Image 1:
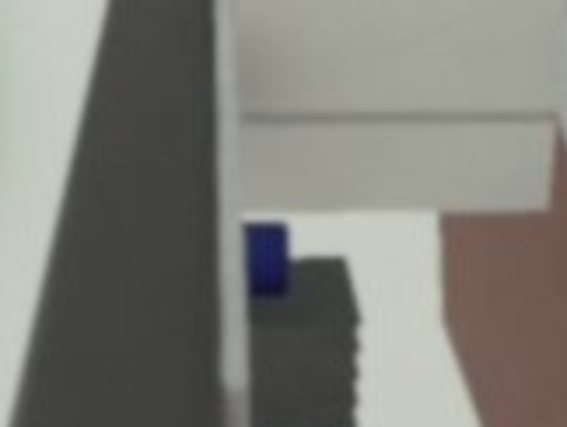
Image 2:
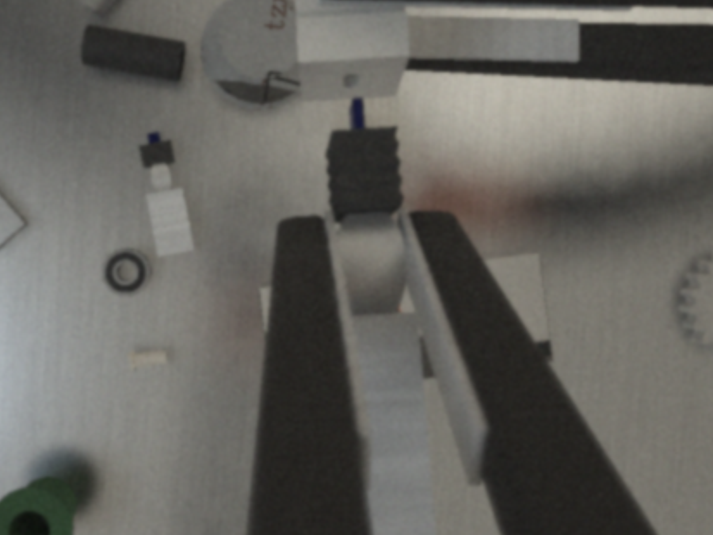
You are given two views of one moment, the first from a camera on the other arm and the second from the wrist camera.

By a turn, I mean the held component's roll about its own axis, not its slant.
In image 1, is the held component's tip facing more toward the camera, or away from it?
Toward
